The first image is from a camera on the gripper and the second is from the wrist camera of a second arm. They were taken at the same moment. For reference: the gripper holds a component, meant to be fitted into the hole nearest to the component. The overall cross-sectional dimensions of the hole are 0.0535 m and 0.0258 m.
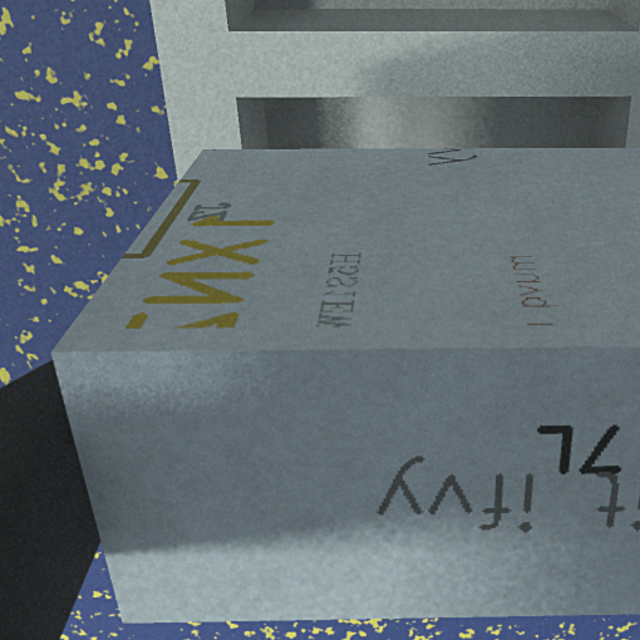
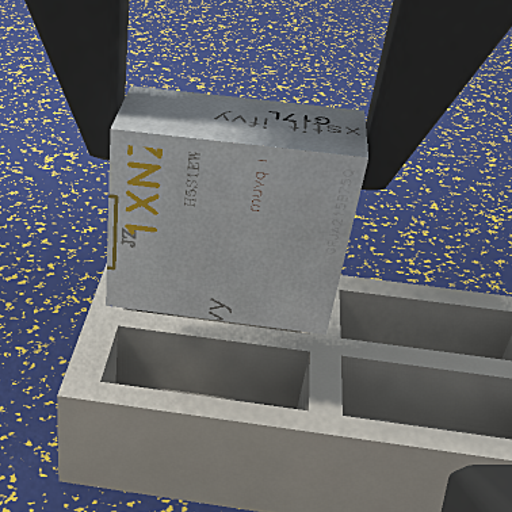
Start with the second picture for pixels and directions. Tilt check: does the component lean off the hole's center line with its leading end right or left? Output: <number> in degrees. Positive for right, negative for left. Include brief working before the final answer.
Leading end at (219, 291)
30 mm back along its center line: (234, 177)
If it were straight, that would be at (234, 177)
The difference has a component of 0.1 px left
At about 4.47 px/mm, that's 0.1 / 4.47 = 0.0 mm
Its rear end leans asin(0.0 / 30) = 0° that way
Final answer: 0

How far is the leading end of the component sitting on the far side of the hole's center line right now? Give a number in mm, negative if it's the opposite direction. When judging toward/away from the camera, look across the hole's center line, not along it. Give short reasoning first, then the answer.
The second picture: leading end at (219, 291), hole at (208, 366)
The first picture: leading end at (441, 251), hole at (434, 188)
Let g be the gap along the axis, d the offset away from the second picture's camera, and s the offset to the right in the second picture
s ≈ 0.3 mm
In the second picture it looks 18.5 mm out along the axis: 0.8 g + 0.6 d = 18.5
In the first picture it looks 7.4 mm out along the axis: 0.33 g - 0.94 d + 0.04 s = 7.4
Solving: g = 23.0 mm, d = 0.2 mm
Final answer: 0.2

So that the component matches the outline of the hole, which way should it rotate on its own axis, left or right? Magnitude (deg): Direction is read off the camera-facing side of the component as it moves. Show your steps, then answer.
Across its leading end, its midline runs from (115, 278) to (326, 305)
Matched to the hole, that would run from (115, 278) to (326, 305)
So it's rolled about 0°
Final answer: 0°

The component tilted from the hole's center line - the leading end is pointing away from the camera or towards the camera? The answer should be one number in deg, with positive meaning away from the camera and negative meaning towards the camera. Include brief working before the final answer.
If it were straight, the component would be seen about 58° from end-on
It's seen about 58° from end-on
Its rear end leans 58 - 58 = 0°
Final answer: 0
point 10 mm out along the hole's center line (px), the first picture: (436, 213)
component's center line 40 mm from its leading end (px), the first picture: (456, 467)
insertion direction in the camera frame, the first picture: [-0.03, -0.48, 0.88]
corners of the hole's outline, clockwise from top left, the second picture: (118, 325), (310, 351), (308, 410), (100, 381)
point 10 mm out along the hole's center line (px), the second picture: (212, 335)
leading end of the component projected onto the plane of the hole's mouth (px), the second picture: (209, 365)
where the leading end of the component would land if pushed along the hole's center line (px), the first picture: (436, 186)
